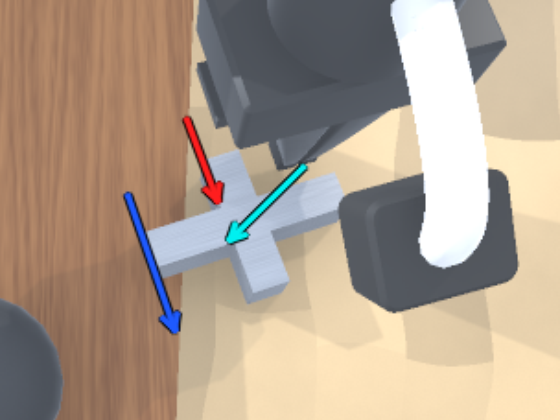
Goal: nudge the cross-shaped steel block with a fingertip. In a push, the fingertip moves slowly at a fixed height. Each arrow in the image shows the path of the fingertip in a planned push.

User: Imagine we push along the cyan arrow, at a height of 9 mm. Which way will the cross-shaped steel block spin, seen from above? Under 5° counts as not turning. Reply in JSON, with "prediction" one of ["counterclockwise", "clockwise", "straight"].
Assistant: {"prediction": "straight"}
